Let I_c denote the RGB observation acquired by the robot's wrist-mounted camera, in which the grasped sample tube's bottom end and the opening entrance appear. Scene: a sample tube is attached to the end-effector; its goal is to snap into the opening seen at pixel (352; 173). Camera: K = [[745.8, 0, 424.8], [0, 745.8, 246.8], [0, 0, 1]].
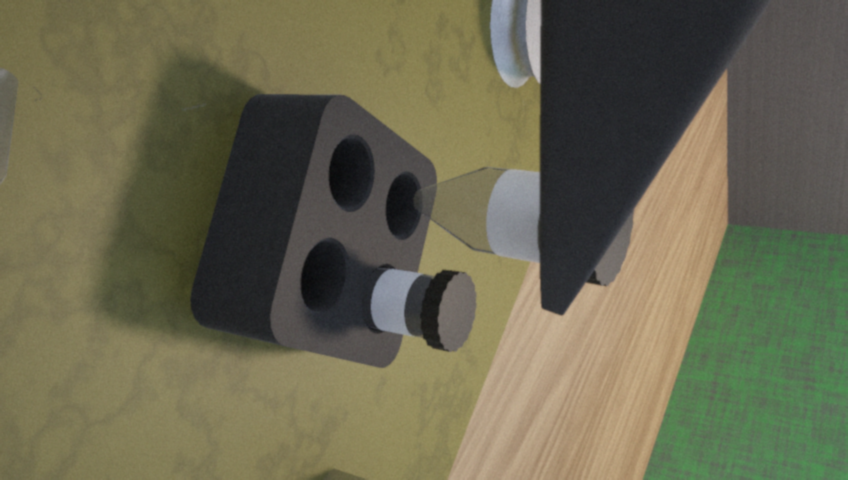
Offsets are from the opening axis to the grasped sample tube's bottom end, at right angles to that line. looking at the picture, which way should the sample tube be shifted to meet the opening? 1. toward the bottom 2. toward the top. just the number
2
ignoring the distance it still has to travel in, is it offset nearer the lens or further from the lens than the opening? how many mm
nearer the lens, 20.0 mm
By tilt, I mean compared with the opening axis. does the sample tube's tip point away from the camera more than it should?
yes
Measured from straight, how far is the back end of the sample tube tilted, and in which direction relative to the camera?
2°, toward the camera
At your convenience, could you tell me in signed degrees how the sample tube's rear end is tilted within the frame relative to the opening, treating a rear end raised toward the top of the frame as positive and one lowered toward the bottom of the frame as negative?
-3°
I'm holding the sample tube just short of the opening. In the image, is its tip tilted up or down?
Up
